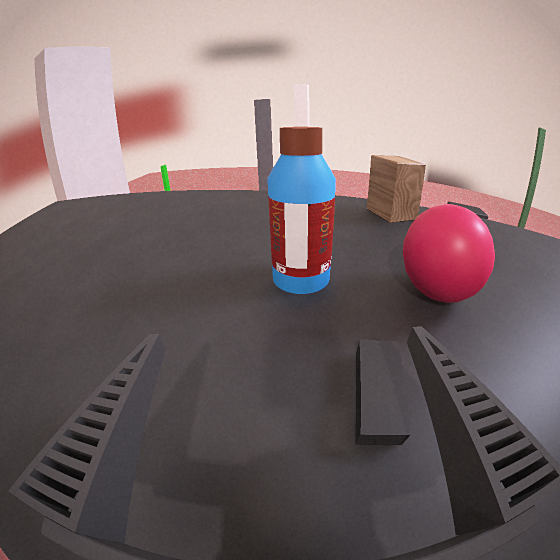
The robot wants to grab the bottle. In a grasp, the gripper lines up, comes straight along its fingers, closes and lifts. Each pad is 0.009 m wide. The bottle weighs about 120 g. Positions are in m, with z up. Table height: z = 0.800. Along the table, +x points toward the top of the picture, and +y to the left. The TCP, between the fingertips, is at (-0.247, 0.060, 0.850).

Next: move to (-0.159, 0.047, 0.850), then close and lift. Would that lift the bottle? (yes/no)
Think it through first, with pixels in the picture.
Open fingertips: (229, 239) and (377, 235)
Their height above the table: 0.050 m
Way in: clear.
Between the pads: nothing. They close 0.005 m short of it.
Answer: no
